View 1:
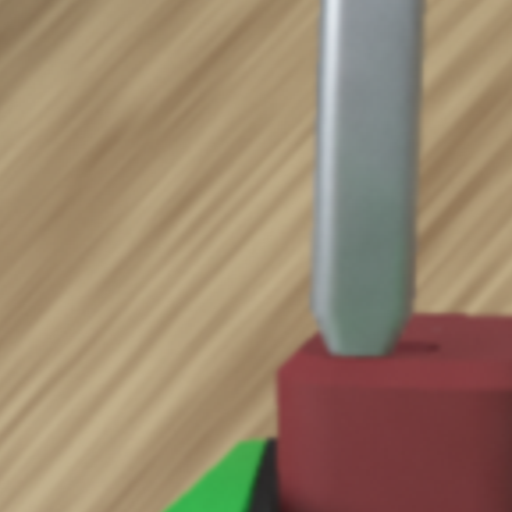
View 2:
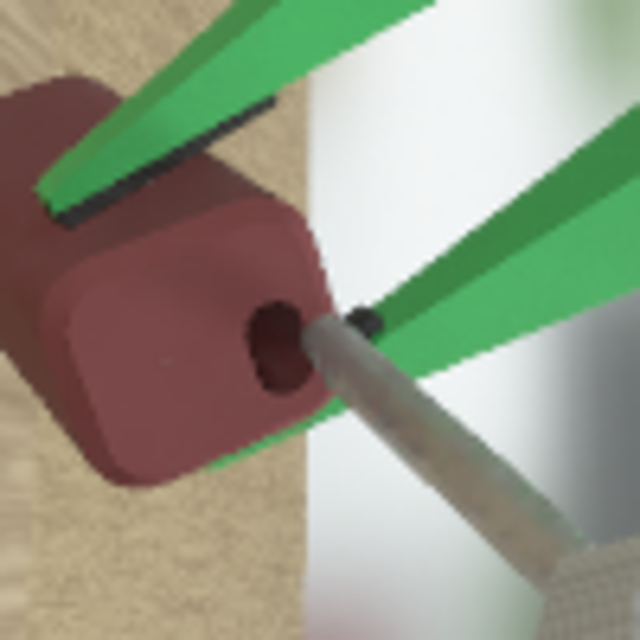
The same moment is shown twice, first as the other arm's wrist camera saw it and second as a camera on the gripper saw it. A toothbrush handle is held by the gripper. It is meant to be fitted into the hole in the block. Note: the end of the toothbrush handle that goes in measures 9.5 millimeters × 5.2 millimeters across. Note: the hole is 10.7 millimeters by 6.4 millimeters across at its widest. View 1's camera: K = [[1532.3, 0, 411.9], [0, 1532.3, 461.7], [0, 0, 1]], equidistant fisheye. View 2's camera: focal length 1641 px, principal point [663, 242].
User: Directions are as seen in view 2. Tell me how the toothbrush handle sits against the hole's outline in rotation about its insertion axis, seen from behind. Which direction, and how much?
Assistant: Counterclockwise, 14.1 degrees

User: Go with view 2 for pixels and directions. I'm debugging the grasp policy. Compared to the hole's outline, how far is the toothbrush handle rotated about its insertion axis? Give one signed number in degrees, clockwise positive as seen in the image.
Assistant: -14.1°

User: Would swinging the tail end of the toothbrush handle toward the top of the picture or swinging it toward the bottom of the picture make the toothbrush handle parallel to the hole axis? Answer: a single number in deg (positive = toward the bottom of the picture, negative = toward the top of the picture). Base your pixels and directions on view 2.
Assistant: 1.1

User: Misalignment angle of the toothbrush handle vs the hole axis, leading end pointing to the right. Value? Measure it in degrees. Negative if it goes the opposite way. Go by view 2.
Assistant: 3.7

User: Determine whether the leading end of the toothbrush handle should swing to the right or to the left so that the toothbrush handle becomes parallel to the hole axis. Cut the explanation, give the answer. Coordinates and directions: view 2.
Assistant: left

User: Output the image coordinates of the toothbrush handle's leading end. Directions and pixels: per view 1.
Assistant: [360, 352]

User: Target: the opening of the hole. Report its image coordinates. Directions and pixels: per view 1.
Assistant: [384, 347]

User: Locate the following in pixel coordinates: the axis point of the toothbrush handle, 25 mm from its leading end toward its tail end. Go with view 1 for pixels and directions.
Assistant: [370, 75]

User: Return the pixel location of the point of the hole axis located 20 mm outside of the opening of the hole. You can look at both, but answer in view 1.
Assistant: [382, 132]

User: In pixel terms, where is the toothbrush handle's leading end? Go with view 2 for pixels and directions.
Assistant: [324, 342]

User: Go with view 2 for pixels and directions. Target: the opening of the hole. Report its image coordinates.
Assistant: [280, 348]

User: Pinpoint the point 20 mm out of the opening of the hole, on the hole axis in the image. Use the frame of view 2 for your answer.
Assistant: [360, 416]

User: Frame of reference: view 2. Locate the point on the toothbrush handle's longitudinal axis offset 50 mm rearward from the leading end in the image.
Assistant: [534, 537]

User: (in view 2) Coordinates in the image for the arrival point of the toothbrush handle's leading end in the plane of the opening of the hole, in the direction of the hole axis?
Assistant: [323, 342]

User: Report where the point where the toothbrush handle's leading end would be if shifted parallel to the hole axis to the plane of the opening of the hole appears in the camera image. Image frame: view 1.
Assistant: [360, 356]
